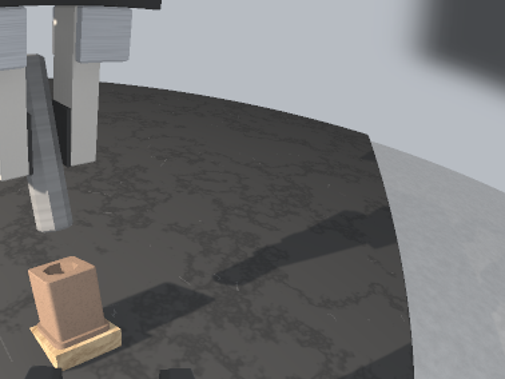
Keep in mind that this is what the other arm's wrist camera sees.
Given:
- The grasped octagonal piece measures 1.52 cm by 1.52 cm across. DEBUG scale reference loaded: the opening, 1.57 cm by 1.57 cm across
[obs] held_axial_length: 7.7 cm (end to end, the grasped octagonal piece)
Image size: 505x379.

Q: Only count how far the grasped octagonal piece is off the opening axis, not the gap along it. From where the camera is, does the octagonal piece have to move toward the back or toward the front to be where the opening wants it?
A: back
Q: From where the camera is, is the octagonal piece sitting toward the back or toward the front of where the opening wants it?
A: front
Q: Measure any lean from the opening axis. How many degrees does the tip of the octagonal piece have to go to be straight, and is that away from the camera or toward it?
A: 2°, away from the camera
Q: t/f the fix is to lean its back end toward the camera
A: true
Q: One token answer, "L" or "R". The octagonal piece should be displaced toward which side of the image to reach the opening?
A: L
